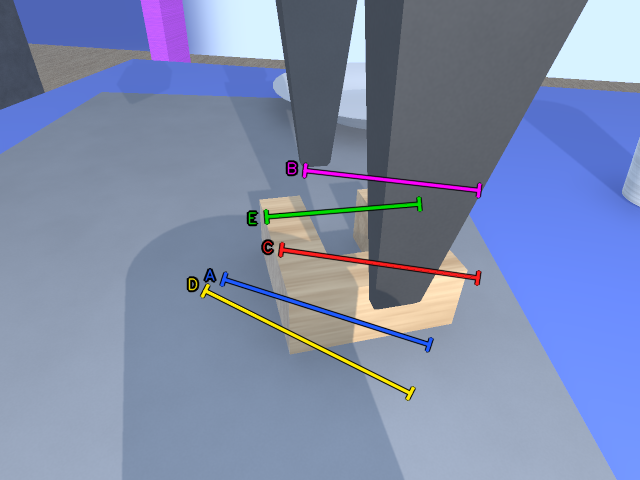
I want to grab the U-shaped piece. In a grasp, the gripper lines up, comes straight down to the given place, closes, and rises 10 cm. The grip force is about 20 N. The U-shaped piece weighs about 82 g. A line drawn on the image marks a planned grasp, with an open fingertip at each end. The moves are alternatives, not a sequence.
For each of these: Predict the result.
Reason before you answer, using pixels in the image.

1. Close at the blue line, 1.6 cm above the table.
Open fingertips: [223, 279] and [429, 344]
Way in: clear.
The fingers overlap it by 1.7 cm from their tips.
They meet a corner or a slope.
That's too steep for friction to hold.
Answer: It slips out as the fingers close.

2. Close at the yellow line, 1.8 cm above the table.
Open fingertips: [205, 290] and [410, 393]
Way in: clear.
The fingers overlap it by 1.4 cm from their tips.
They meet a corner or a slope.
That's too steep for friction to hold.
Answer: It slips out as the fingers close.
